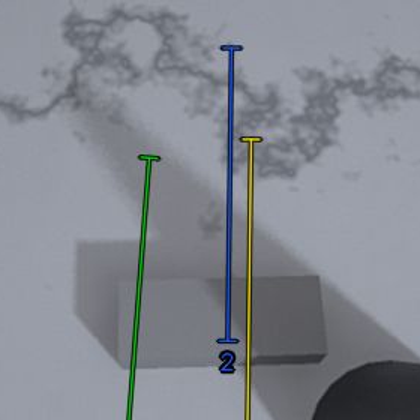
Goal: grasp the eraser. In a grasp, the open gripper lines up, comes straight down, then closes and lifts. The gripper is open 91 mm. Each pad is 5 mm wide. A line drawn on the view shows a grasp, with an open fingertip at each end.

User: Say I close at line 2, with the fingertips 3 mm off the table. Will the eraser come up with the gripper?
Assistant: No
